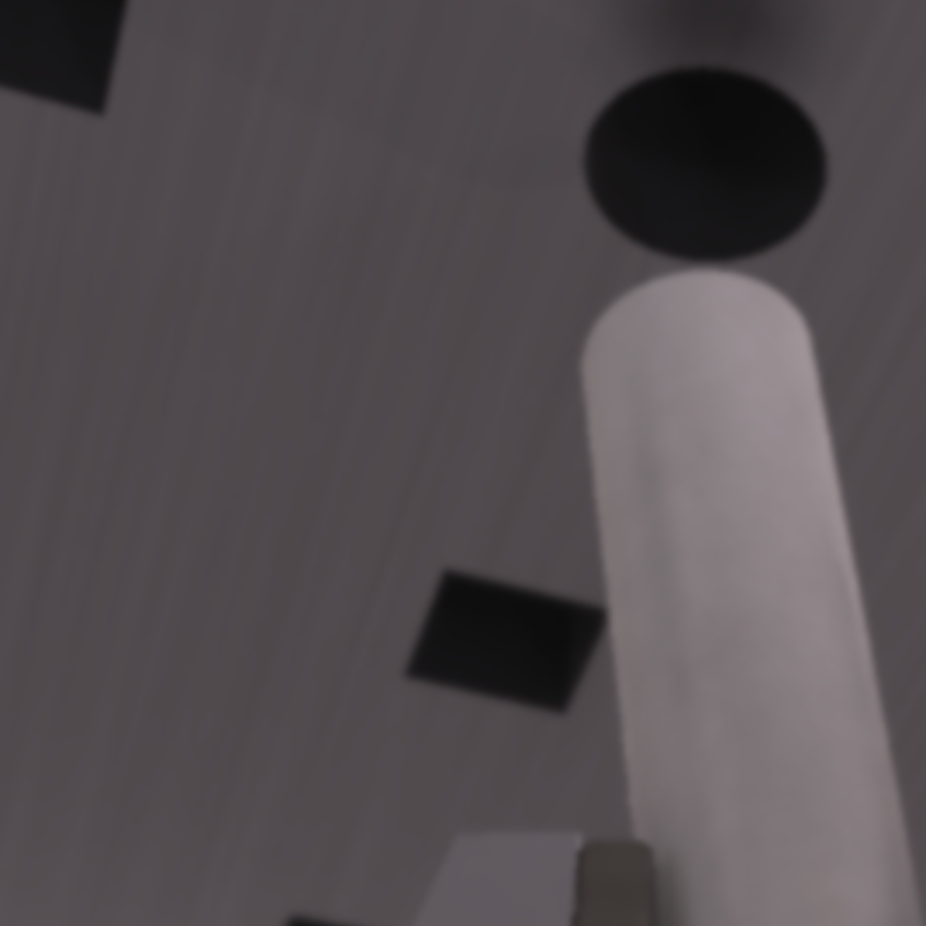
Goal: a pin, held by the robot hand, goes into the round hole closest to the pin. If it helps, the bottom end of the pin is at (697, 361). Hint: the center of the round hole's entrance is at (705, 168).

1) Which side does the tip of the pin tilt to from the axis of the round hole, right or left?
left
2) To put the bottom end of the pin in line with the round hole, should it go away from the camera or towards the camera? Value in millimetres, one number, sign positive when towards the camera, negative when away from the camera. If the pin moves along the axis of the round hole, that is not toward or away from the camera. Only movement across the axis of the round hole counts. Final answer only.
+0.6
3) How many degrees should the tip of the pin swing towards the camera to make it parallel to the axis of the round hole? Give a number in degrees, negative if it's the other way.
+1
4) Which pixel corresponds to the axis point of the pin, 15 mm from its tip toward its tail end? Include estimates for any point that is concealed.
(742, 655)
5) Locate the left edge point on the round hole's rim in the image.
(582, 160)
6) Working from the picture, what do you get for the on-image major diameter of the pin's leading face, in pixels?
229
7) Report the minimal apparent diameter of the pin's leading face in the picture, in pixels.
173
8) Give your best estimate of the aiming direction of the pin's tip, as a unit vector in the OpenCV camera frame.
[-0.13, -0.75, 0.65]
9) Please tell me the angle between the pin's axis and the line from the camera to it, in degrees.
41
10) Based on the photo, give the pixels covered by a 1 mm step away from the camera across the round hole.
20.2
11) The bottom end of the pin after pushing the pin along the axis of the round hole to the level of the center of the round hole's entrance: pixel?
(706, 179)
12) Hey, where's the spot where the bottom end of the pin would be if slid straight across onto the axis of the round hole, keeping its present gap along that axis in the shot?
(696, 350)
